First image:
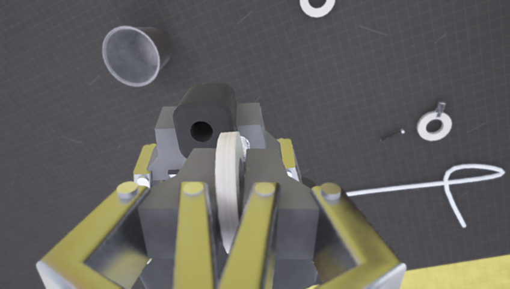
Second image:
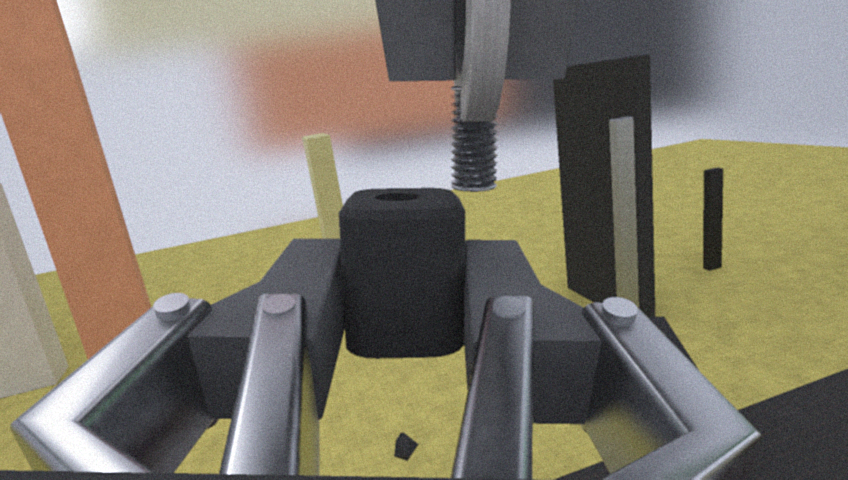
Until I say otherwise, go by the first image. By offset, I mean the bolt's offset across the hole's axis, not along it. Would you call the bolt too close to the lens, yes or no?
No
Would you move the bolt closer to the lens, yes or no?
Yes
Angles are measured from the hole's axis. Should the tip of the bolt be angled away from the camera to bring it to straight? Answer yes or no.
yes
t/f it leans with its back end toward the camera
false
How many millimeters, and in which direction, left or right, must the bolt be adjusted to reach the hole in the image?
14 mm, left
